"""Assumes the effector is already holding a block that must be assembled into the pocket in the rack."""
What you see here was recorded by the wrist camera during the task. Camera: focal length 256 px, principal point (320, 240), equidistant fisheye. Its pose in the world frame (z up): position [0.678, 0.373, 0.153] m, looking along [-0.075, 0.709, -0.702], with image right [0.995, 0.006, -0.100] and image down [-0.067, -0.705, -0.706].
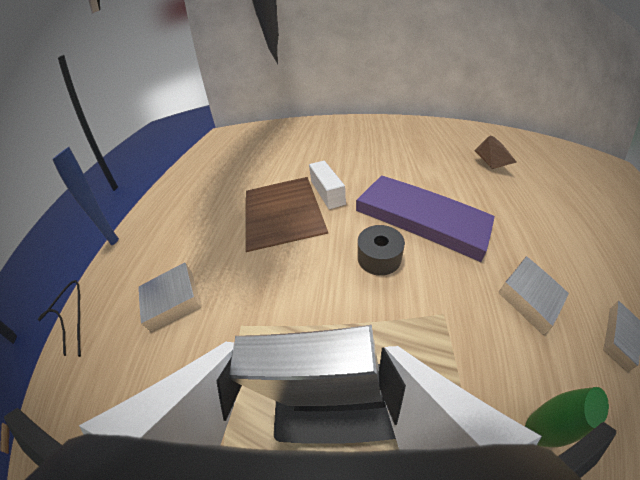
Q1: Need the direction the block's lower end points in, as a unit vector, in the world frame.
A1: [0.14, 0.00, -0.99]
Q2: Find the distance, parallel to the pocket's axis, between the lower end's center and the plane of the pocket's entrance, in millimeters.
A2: Can't tell exactly from nearly end-on: roughly 0 to 10 mm. A side view would help.
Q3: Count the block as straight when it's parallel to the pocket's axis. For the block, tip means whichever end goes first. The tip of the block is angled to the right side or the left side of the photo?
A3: It is angled to the right side.
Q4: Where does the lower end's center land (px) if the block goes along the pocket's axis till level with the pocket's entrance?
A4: (333, 391)
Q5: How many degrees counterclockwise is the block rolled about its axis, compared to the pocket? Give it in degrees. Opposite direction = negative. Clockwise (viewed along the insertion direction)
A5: 0.0
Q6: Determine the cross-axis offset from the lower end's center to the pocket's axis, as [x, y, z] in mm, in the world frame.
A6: [4.1, -1.0, 0.0]
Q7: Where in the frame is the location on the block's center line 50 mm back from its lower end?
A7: (297, 356)
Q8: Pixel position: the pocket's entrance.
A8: (343, 393)
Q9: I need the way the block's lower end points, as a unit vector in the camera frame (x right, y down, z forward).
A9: [0.24, 0.69, 0.68]
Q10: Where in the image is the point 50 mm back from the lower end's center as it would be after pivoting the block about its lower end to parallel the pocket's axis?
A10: (323, 355)
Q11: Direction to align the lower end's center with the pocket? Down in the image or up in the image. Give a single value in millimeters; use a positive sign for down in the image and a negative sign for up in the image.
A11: +1
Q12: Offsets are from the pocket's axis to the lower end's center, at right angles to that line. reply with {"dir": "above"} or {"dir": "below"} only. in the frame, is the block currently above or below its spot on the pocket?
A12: {"dir": "above"}
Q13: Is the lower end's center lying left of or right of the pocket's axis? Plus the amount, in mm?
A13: left, 4 mm
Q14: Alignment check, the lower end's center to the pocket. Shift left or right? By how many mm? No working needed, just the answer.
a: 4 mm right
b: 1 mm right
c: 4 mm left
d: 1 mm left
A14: a
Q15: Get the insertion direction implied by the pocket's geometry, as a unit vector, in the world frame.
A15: [0.00, 0.00, -1.00]
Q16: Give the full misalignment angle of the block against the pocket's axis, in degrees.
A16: 8.1 deg
